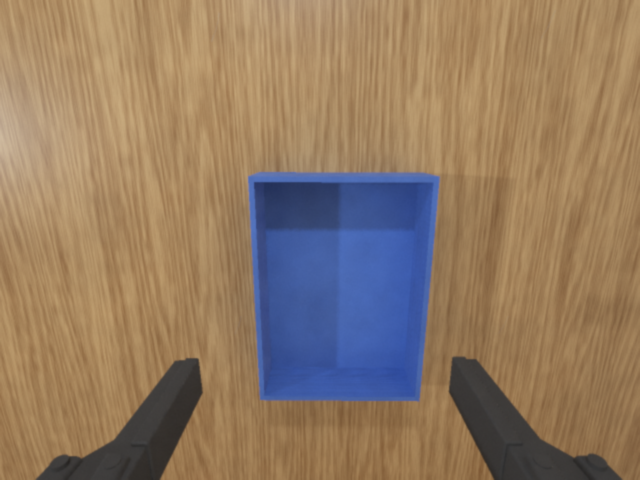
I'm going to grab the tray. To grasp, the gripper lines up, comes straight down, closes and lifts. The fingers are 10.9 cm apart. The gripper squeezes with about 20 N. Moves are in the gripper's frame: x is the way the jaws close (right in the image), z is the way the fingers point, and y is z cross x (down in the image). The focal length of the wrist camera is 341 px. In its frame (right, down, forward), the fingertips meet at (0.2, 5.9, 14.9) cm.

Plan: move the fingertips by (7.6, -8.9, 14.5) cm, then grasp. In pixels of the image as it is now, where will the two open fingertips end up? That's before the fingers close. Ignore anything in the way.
(350, 156) and (490, 155)

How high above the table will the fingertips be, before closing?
0.9 cm

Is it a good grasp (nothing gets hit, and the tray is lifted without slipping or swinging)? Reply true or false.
false

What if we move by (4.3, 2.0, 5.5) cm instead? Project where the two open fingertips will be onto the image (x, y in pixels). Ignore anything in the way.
(306, 345) and (485, 344)

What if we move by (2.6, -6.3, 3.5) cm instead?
(265, 219) and (488, 217)

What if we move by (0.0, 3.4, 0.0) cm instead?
(208, 437) and (443, 437)

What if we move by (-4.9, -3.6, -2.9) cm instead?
(12, 338) and (340, 336)
